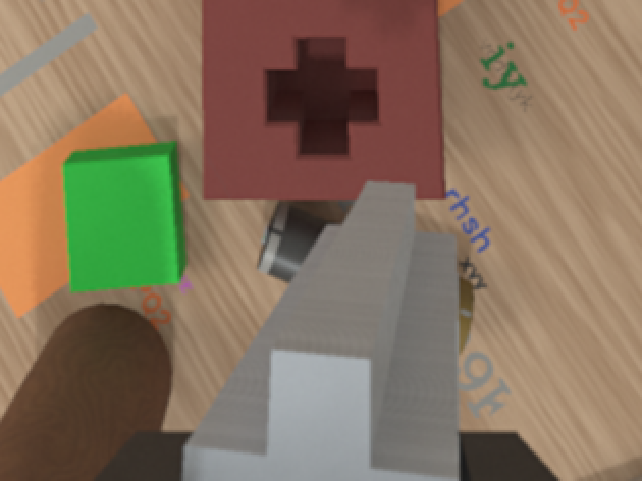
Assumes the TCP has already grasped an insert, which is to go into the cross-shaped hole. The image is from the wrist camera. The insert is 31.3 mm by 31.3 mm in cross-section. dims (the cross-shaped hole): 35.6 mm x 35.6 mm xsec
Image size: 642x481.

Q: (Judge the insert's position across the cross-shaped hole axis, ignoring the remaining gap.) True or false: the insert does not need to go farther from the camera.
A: True
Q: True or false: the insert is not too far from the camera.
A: False
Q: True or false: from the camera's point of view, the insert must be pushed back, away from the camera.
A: False
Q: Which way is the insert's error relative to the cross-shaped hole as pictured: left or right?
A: Right
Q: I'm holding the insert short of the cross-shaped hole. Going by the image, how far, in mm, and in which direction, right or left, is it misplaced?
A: 19.4 mm, right
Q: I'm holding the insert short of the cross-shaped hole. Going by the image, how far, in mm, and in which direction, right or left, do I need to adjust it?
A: 19.4 mm, left
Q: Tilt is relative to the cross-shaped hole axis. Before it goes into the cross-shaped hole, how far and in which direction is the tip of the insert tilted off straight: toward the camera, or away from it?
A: 16° away from the camera
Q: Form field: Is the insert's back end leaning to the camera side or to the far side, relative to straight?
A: The back end leans 16° to the camera side.
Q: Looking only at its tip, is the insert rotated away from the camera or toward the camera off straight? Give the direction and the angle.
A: Away from the camera, 16°
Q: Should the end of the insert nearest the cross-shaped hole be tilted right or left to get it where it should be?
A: left
